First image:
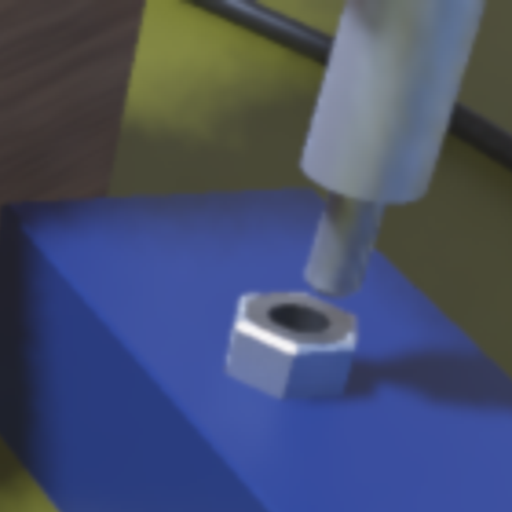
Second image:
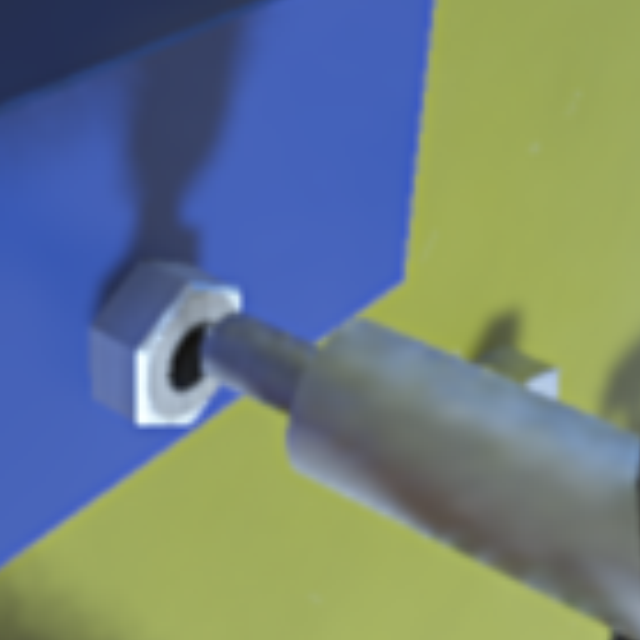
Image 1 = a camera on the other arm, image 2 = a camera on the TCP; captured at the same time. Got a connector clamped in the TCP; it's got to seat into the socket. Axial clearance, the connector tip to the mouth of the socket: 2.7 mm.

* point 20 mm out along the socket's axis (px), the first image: (353, 108)
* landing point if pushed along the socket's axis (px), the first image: (323, 315)
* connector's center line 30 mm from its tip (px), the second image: (575, 507)

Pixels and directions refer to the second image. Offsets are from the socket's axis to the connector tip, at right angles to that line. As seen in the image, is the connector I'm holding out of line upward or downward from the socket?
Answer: upward
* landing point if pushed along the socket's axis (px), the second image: (190, 327)

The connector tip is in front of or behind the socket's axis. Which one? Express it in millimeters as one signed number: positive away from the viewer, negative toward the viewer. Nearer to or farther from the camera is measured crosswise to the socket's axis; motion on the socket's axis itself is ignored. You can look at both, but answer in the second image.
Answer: -2.3
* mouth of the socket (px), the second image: (193, 356)
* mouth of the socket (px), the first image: (298, 318)
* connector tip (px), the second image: (217, 340)
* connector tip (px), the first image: (330, 288)
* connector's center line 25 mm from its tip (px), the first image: (410, 19)

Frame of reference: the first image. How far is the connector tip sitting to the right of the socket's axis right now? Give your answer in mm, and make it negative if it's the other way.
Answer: 2.2

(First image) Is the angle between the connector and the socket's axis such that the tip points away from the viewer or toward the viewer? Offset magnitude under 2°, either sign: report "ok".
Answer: ok

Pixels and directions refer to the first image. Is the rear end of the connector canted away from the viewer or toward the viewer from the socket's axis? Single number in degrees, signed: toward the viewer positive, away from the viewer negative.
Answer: -1
